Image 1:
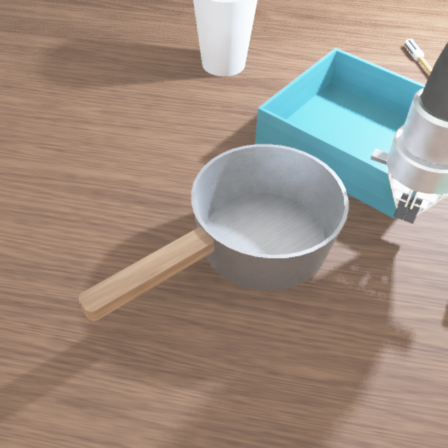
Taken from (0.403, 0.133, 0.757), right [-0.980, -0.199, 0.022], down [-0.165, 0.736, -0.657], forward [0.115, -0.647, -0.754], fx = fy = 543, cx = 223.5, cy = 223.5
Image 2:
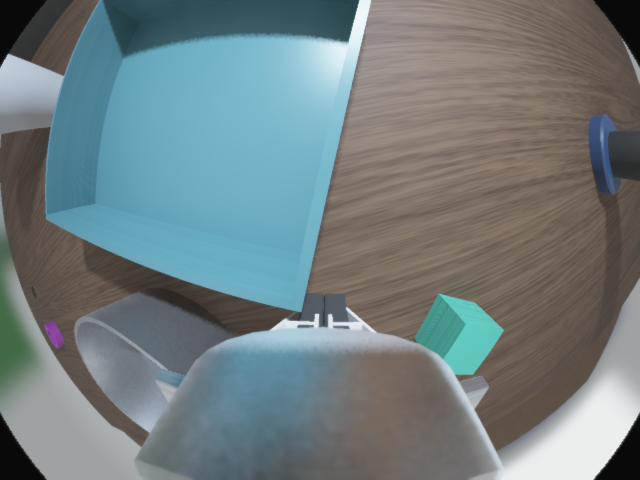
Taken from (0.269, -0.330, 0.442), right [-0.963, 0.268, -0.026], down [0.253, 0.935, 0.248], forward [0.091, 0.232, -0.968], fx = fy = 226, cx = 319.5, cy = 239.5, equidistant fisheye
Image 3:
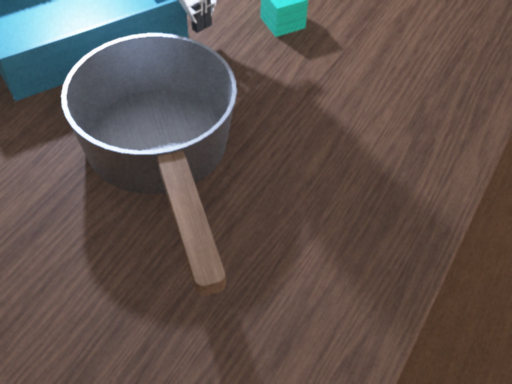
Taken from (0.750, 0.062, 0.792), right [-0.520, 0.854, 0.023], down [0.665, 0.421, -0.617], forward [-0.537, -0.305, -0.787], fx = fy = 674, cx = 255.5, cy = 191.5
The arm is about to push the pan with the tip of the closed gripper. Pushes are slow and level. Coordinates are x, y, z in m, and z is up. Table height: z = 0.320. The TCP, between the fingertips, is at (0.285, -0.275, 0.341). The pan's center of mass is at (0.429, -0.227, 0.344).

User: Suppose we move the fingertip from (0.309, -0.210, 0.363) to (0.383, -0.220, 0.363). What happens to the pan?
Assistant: It slides along with almost no turn.
